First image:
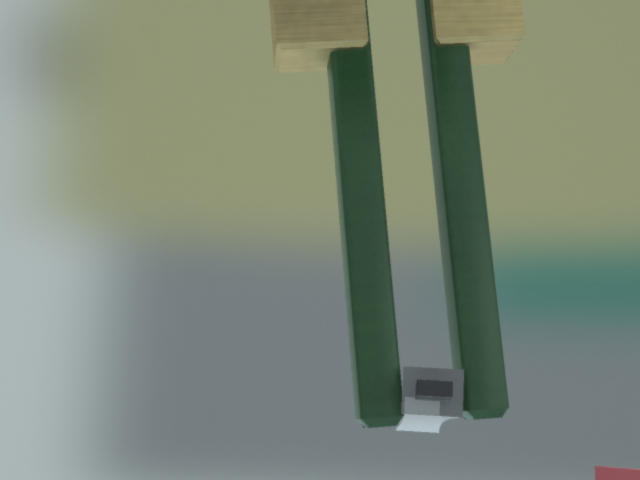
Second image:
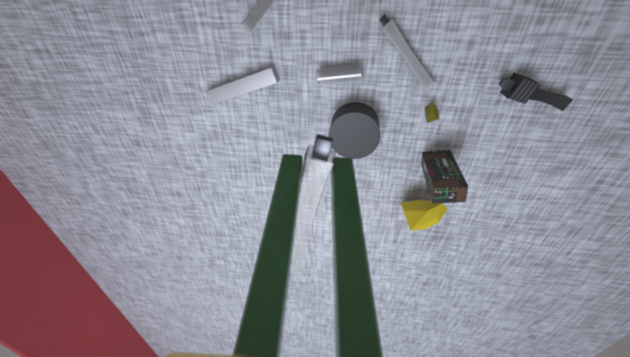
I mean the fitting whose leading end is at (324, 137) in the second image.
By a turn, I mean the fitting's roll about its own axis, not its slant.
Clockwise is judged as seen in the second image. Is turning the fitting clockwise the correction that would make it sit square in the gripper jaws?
no

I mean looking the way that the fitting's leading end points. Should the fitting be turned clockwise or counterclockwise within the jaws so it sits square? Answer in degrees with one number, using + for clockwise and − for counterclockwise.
8

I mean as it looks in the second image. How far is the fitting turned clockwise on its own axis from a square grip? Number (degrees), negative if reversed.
8
